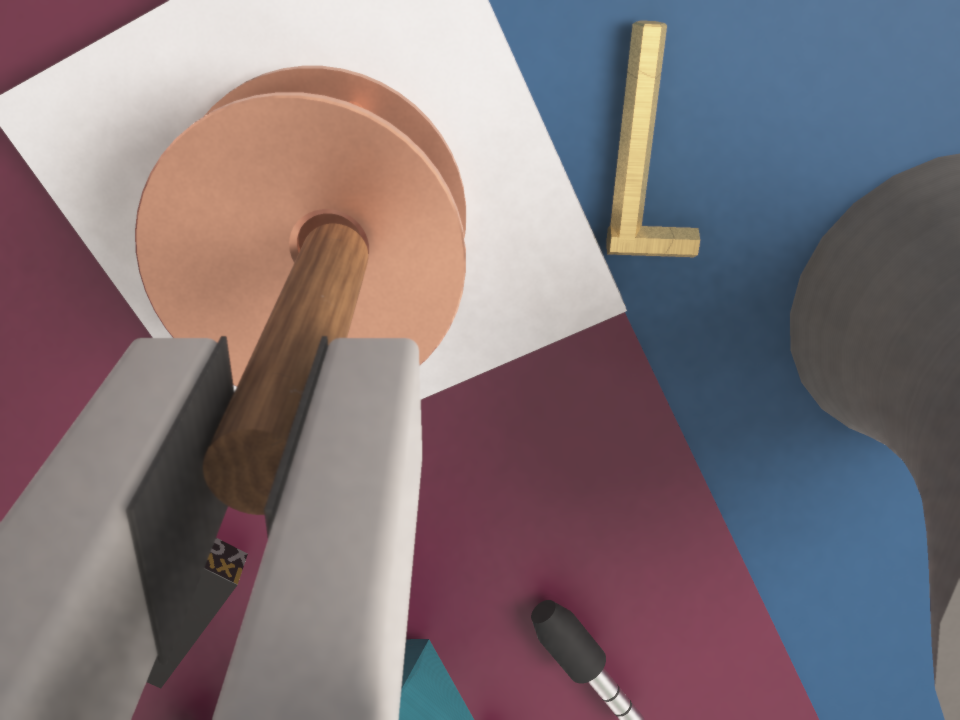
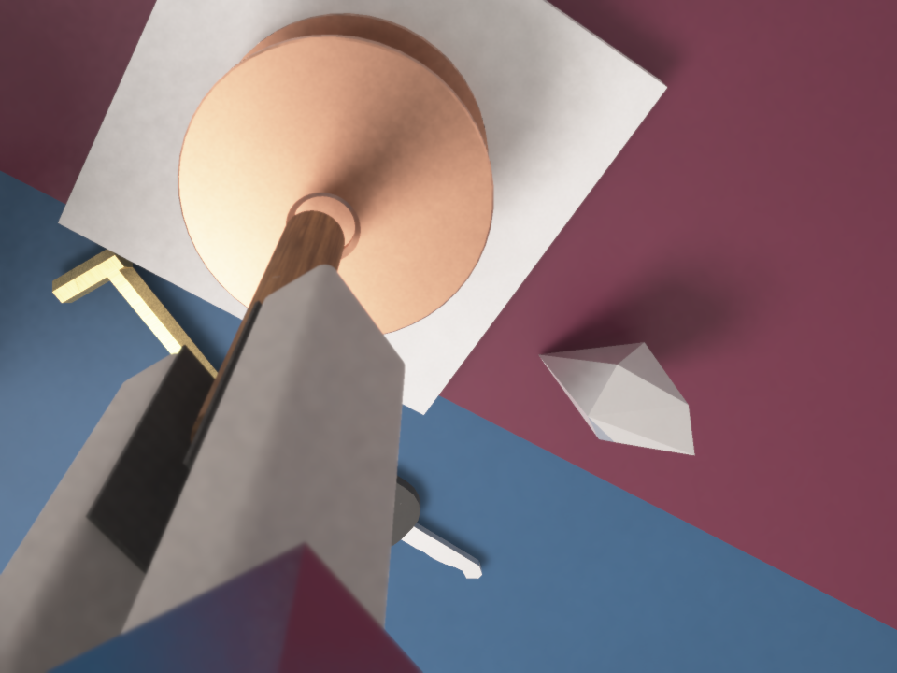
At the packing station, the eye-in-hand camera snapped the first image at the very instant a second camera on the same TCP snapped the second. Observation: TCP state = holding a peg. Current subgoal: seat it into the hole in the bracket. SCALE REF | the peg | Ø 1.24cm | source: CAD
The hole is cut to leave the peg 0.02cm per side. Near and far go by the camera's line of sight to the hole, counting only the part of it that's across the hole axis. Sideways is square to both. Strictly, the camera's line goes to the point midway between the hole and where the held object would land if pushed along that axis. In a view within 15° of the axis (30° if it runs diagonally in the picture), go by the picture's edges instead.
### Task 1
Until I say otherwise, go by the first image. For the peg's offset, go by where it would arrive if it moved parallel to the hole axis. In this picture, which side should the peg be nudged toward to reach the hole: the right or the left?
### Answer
It should be nudged toward the left.

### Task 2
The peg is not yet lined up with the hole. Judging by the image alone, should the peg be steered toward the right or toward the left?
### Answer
Toward the left
